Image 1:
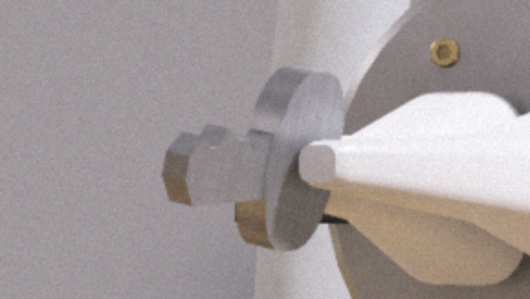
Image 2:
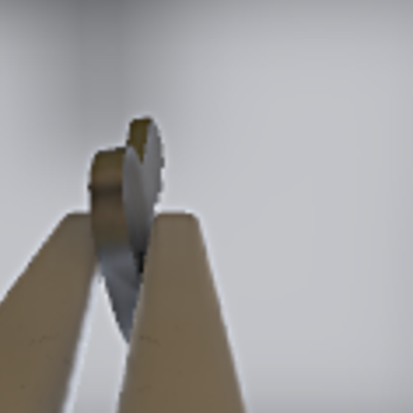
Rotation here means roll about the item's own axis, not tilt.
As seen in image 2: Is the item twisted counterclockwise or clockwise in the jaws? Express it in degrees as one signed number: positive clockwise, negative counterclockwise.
-12
